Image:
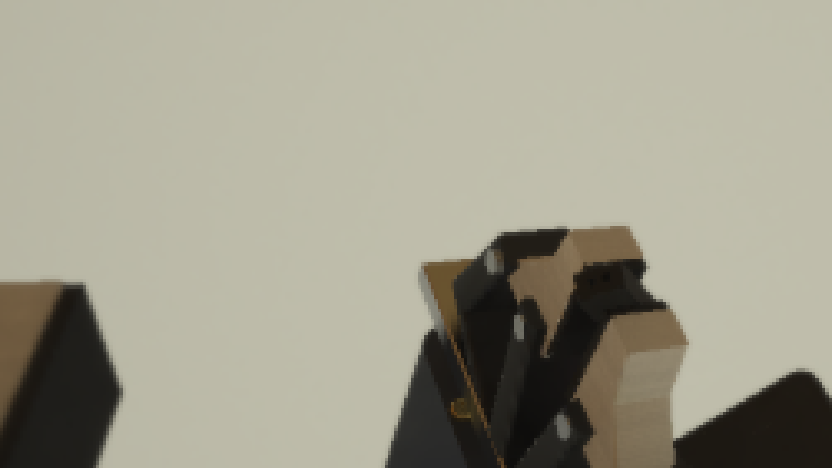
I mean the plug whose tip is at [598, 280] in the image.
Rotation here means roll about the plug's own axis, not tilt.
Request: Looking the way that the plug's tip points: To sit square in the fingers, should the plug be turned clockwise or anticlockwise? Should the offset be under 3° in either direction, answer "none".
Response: clockwise

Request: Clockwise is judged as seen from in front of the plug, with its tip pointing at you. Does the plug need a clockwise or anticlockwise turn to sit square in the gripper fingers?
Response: anticlockwise

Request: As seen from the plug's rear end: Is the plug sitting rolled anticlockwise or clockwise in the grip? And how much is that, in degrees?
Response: 14° anticlockwise

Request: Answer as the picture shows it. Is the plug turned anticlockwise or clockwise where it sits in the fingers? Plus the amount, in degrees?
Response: 14° clockwise
